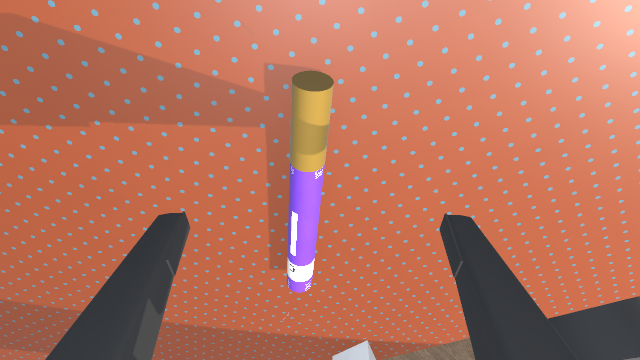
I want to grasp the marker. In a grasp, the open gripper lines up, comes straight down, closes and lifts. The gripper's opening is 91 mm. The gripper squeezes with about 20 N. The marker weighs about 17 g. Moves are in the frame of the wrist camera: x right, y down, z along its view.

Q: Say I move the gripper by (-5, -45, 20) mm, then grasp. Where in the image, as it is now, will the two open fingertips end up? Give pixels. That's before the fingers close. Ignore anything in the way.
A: (191, 105) and (413, 107)

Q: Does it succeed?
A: Yes

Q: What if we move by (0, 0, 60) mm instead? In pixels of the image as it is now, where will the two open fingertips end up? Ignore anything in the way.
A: (228, 207) and (404, 208)

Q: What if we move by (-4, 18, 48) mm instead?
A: (213, 247) and (401, 248)
